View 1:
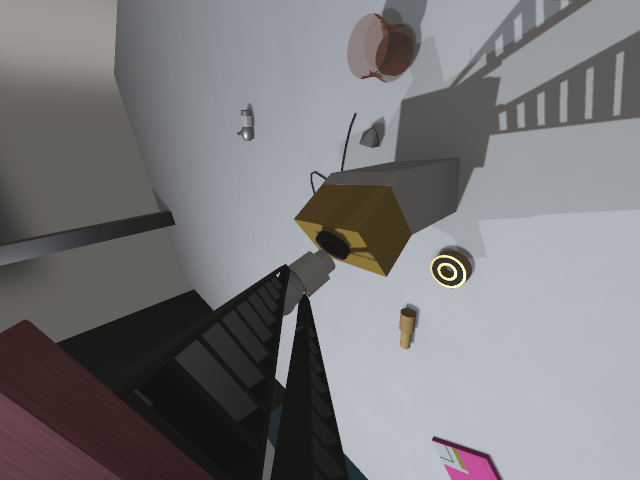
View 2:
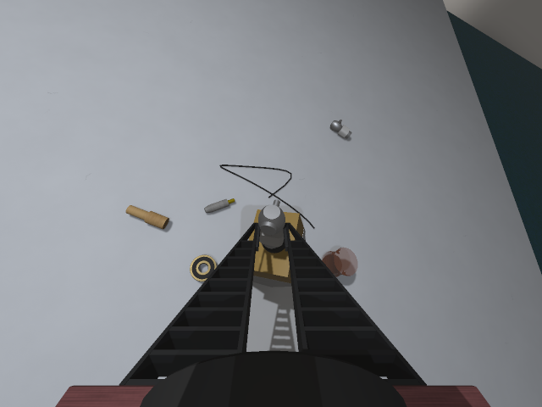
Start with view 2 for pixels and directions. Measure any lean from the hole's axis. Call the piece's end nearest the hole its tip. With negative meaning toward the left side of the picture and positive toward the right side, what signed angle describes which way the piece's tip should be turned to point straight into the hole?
+15°
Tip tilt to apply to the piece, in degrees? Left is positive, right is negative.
-15°
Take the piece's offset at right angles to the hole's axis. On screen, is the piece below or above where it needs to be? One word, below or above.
below
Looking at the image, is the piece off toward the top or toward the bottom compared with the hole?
It's off toward the bottom of the image.
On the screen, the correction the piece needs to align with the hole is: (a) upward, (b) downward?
(a) upward
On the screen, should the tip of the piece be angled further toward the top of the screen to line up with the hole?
Yes
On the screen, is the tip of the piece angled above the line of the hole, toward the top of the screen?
No
